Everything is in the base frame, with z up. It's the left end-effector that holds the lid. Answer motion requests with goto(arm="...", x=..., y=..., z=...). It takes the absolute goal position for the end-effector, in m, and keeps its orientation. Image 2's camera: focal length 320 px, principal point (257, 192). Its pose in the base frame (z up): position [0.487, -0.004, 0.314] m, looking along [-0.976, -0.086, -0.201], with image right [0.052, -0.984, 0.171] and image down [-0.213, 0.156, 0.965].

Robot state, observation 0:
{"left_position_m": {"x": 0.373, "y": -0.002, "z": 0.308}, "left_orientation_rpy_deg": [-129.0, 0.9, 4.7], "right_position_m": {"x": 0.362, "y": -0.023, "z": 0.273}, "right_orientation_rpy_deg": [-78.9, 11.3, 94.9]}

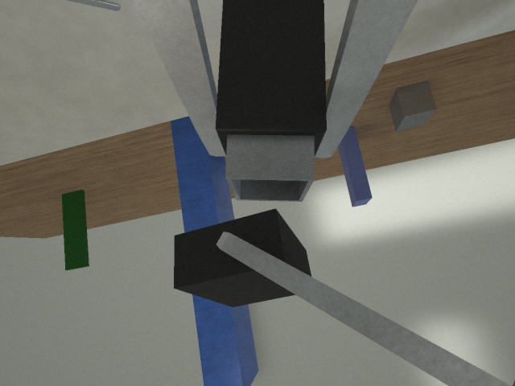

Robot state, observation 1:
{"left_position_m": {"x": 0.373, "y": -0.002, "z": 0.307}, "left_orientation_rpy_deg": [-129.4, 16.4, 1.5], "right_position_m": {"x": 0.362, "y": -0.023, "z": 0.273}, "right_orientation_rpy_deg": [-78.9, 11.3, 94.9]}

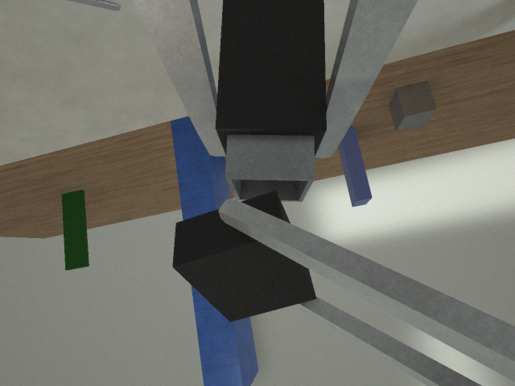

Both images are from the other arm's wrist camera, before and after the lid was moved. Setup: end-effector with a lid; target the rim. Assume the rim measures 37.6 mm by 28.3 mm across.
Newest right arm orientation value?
[-78.9, 11.3, 94.9]
